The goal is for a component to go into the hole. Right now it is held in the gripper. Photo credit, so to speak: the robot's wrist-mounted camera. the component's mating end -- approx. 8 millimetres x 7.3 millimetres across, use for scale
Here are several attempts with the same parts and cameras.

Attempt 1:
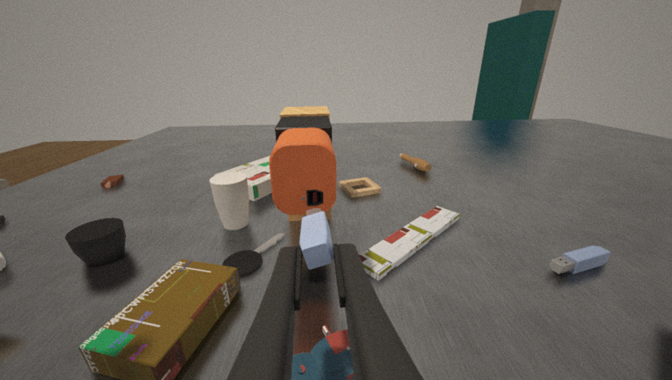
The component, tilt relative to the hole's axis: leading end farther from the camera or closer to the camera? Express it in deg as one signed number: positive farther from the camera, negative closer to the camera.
10.2
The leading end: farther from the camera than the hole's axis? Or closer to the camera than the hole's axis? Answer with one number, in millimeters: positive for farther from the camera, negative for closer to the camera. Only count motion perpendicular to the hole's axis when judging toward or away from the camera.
1.8
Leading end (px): [315, 215]
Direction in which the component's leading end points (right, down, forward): [-0.07, -0.21, 0.98]

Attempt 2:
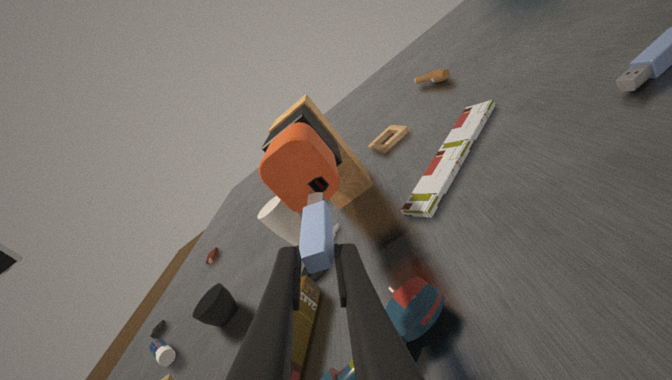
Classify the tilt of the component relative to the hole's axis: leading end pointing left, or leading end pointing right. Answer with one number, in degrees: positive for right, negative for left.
1.0
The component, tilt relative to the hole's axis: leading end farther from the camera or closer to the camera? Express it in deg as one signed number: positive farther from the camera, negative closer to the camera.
-2.5
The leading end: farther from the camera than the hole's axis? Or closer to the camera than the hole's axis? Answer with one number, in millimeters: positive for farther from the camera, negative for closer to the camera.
-2.7
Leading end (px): [317, 198]
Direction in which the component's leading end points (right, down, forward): [-0.04, -0.45, 0.89]

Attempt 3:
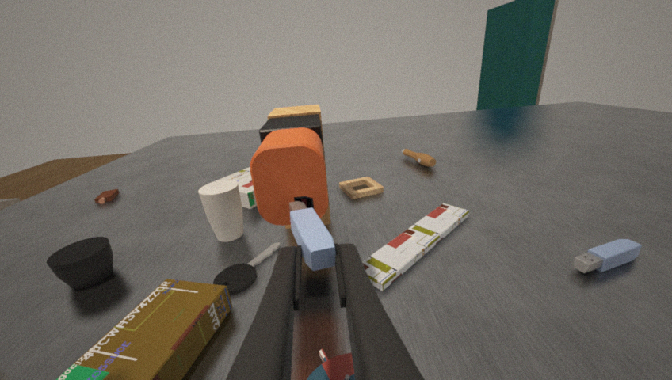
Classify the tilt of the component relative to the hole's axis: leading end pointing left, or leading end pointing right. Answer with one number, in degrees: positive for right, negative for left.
-14.4
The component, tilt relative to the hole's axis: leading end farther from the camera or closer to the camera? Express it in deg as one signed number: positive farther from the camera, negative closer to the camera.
4.2
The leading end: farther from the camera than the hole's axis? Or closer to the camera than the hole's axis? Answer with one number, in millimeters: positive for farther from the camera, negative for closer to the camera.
0.8
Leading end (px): [296, 208]
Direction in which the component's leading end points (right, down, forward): [-0.32, -0.31, 0.89]

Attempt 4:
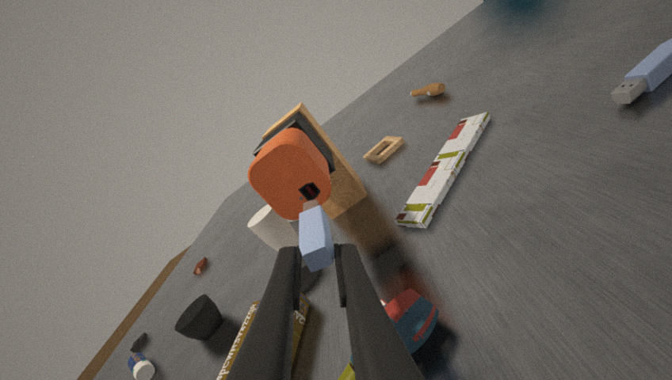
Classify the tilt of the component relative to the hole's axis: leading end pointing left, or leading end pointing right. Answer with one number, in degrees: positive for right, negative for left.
-2.6
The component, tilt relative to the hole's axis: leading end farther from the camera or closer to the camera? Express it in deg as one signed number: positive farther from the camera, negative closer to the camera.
2.2
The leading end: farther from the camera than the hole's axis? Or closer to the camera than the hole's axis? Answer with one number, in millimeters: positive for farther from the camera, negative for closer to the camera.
1.7
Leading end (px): [312, 207]
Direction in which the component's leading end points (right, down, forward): [-0.11, -0.33, 0.94]

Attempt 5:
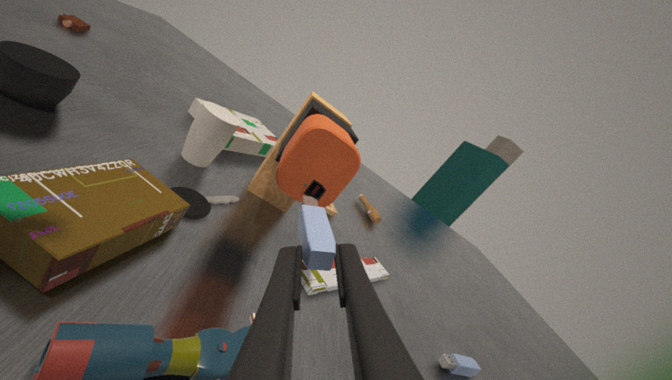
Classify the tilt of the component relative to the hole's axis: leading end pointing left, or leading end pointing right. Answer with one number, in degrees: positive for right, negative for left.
-6.2
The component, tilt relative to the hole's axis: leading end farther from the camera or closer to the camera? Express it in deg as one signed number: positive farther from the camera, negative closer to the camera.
-0.5
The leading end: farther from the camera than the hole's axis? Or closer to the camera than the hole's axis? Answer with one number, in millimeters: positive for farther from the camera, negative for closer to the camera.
1.0
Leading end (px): [308, 203]
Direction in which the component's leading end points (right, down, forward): [-0.17, -0.38, 0.91]
